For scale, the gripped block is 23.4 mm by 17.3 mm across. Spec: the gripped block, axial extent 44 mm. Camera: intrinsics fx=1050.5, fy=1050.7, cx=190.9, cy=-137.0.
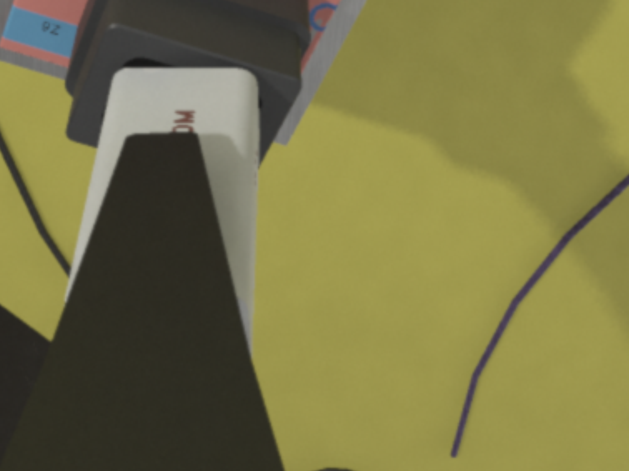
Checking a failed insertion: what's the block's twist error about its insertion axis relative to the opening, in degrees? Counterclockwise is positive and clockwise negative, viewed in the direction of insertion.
23°
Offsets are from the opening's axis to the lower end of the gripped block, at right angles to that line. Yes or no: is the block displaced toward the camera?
Yes
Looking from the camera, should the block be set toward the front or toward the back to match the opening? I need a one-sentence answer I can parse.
It should be set toward the back.
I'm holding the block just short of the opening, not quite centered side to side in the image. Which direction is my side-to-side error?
Rightward.
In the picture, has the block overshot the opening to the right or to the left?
It has overshot to the right.
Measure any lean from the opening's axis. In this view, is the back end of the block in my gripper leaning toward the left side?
Yes
